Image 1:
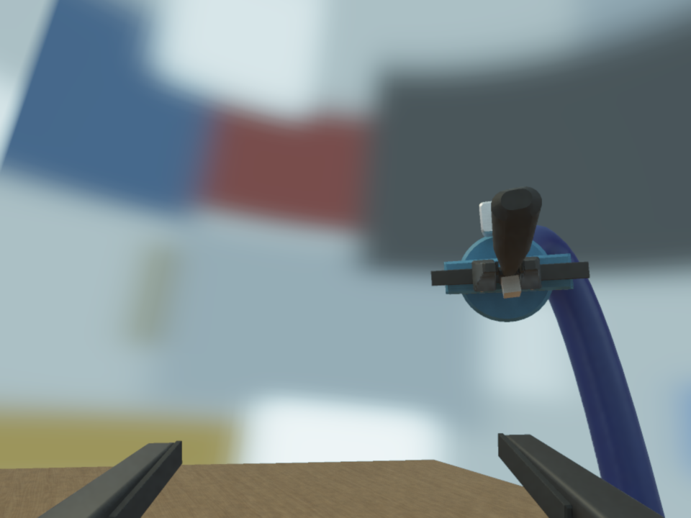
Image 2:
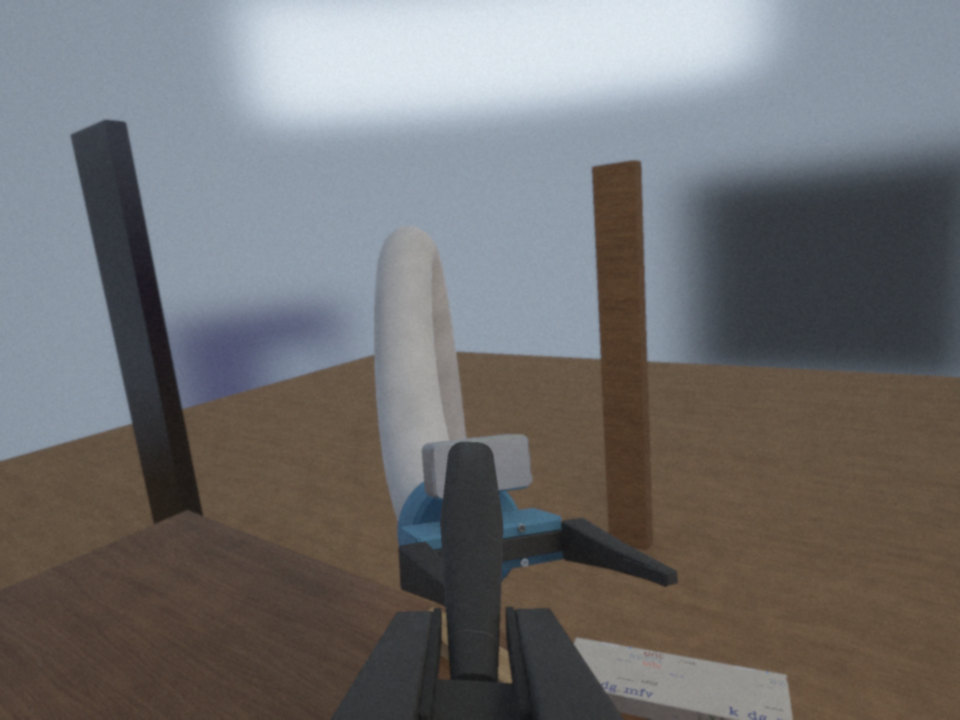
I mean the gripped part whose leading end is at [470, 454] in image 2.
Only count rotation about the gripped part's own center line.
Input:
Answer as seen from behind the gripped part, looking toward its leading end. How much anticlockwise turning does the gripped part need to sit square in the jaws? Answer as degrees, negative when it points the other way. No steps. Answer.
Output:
5
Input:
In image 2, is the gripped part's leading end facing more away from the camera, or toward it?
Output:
away
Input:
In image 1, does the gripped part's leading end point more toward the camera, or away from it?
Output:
toward
